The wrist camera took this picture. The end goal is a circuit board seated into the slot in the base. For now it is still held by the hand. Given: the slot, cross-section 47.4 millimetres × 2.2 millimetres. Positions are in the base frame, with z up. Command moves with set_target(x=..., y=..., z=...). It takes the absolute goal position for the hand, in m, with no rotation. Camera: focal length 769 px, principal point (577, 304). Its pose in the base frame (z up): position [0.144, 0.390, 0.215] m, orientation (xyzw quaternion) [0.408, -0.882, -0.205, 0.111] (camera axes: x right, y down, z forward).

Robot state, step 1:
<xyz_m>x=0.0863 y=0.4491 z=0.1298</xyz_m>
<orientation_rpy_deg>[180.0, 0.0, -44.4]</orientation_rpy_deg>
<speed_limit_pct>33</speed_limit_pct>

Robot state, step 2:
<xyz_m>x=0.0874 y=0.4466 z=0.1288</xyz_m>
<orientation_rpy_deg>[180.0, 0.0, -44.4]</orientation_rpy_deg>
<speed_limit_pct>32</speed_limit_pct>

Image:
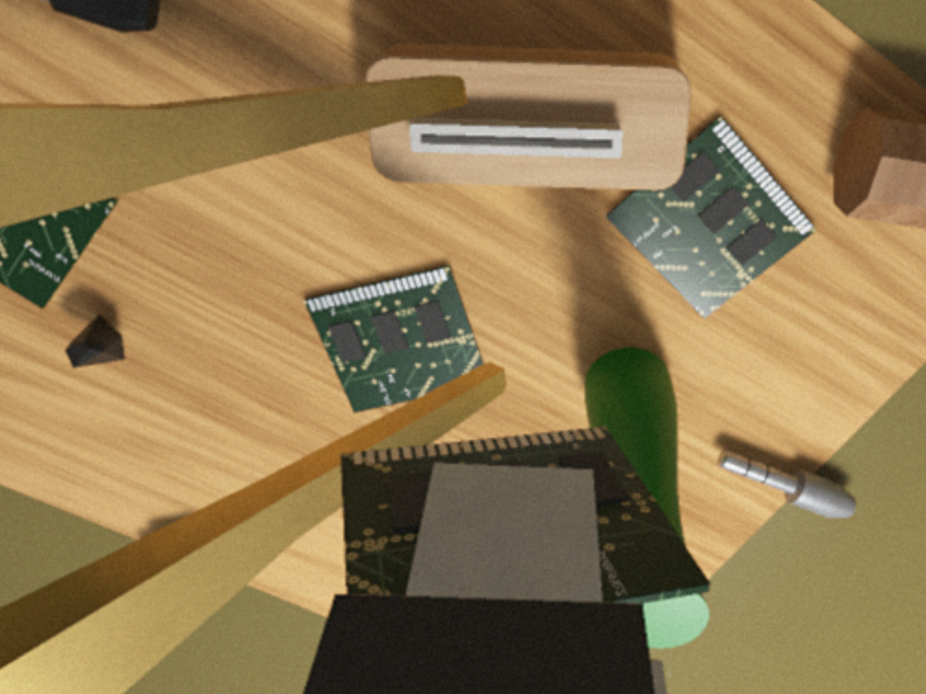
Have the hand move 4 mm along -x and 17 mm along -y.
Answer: set_target(x=0.0834, y=0.4296, z=0.1288)
